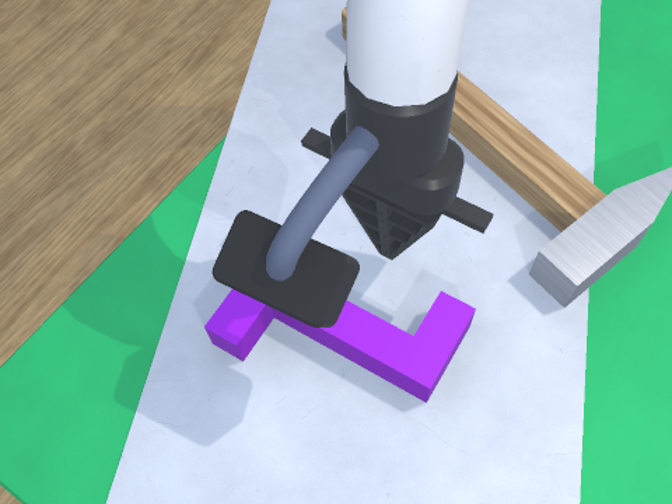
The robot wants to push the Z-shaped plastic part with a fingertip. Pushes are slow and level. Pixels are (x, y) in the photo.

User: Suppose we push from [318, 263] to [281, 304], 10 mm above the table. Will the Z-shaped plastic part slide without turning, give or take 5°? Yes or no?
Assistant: No
